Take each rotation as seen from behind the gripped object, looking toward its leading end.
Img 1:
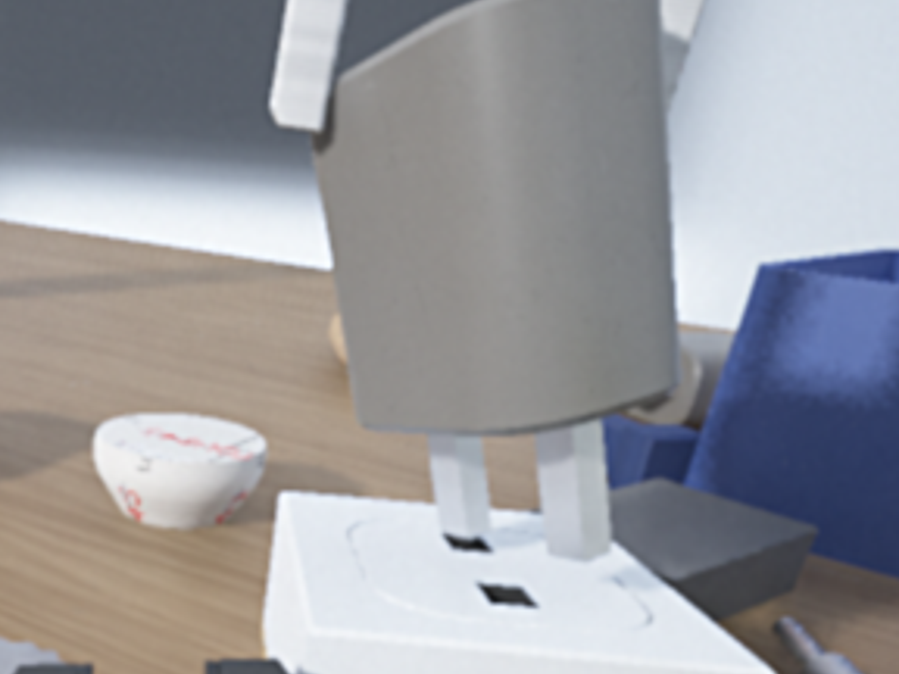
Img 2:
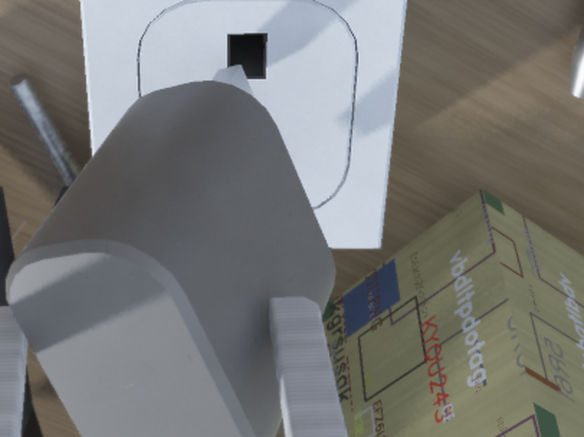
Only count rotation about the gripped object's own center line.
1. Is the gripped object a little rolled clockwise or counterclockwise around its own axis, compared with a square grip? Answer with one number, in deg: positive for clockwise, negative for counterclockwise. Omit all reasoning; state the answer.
-24
